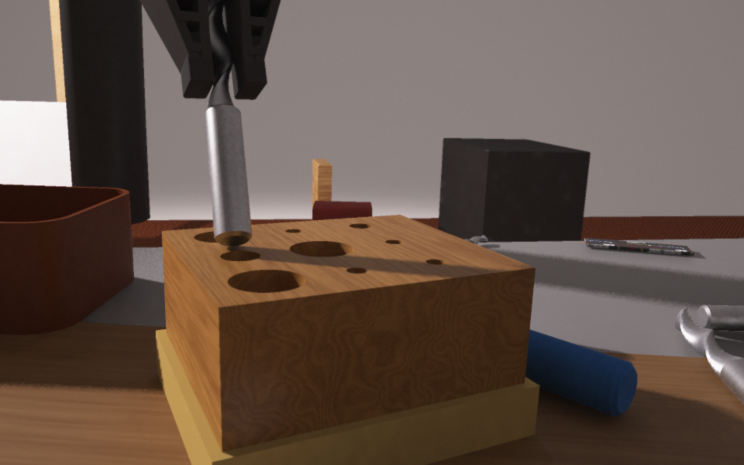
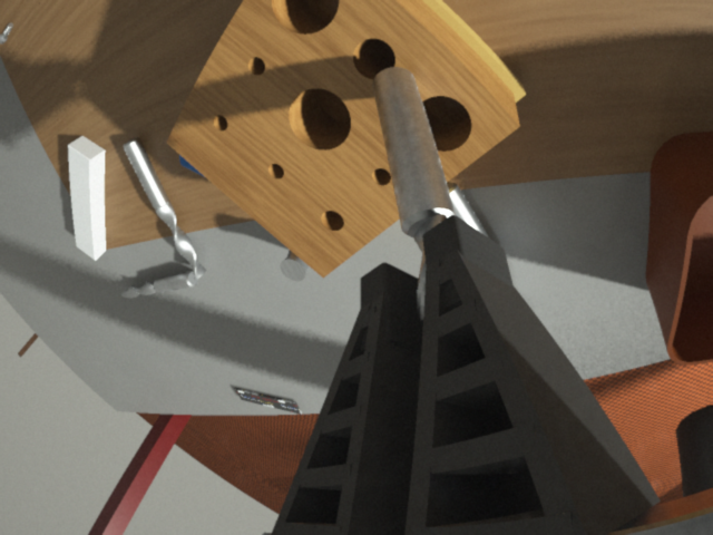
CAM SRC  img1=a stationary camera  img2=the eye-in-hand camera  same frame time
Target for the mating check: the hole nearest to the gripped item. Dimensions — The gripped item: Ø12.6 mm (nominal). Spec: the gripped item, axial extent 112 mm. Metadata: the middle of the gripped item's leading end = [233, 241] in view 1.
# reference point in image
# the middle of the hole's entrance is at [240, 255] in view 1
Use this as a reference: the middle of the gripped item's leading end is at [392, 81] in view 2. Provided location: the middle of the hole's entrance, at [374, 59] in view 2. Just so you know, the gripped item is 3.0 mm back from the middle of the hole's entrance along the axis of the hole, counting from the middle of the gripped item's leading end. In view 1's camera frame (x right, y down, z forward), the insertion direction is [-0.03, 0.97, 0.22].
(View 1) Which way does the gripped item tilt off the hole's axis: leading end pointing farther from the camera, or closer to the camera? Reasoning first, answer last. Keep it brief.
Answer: If it were straight, the gripped item would be seen about 76° from end-on
It's seen about 110° from end-on
Its tail end leans 110 - 76 = 34° farther from the camera, so its leading end points closer to the camera
=> closer
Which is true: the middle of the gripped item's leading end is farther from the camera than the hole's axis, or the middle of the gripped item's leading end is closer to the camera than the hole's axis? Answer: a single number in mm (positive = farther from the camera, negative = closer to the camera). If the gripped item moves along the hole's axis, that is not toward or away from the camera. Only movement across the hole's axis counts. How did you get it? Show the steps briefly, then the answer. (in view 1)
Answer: View 1: leading end at [233, 241], hole at [240, 255]
View 2: leading end at [392, 81], hole at [374, 59]
Let g be the gap along the axis, d the offset away from view 1's camera, and s the offset to the right in view 1
s ≈ -2.1 mm
In view 1 it looks 5.1 mm out along the axis: 0.97 g + 0.26 d = 5.1
In view 2 it looks 8.5 mm across the axis (down is positive): 1.0 d - 0.05 s = 8.5
Solving: g = 3.0 mm, d = 8.4 mm
=> 8.4
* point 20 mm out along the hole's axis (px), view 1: [239, 195]
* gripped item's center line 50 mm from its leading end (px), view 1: [223, 112]
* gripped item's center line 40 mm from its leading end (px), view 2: [421, 190]
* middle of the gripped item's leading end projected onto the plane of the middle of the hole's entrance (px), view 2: [395, 78]
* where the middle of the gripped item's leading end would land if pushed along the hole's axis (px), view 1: [233, 249]
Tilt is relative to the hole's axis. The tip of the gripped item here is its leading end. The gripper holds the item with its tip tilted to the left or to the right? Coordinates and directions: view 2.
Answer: The tip is tilted to the left.
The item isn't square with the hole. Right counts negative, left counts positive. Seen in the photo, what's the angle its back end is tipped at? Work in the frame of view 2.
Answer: -22°
